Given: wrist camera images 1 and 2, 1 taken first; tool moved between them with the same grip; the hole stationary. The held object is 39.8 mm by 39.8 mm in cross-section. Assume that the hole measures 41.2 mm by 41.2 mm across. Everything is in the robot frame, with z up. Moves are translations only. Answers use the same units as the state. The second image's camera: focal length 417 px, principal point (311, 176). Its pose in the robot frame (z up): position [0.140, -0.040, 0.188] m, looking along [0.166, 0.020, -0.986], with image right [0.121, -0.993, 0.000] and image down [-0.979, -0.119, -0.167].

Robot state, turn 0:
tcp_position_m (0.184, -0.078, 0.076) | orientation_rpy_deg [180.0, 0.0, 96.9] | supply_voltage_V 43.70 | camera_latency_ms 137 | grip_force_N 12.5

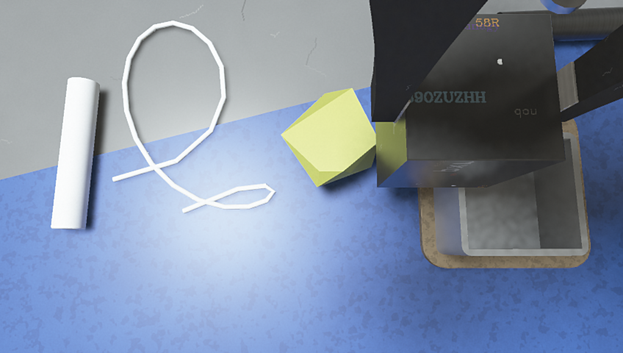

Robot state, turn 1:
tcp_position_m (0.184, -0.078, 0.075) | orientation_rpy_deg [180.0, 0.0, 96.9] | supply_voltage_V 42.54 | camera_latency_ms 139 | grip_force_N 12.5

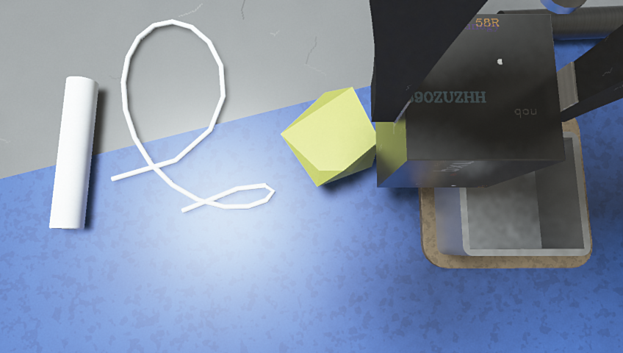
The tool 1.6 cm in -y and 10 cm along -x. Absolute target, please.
(0.084, -0.094, 0.075)
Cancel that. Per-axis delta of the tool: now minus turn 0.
(0.000, 0.000, -0.001)
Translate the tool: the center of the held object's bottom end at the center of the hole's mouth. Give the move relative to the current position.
(-0.017, -0.036, -0.001)
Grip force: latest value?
12.5 N
